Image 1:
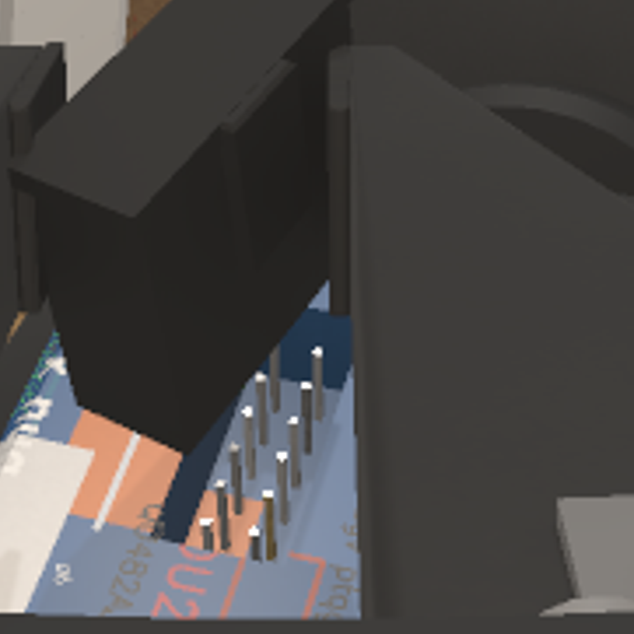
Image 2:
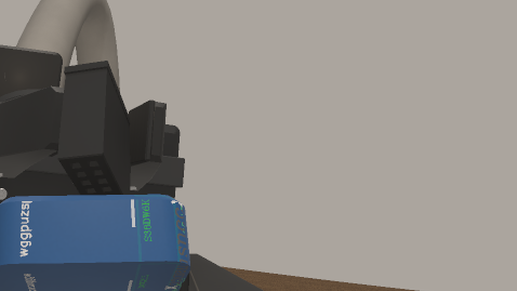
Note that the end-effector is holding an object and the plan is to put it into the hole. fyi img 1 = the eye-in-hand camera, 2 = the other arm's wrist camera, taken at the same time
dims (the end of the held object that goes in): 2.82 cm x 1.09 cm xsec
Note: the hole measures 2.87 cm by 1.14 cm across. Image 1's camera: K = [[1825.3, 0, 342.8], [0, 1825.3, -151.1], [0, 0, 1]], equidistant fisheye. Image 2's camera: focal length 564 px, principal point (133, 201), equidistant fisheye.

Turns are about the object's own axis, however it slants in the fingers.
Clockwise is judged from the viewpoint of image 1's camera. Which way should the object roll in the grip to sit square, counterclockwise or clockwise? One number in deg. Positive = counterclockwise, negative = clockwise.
31
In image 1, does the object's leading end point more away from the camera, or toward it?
away
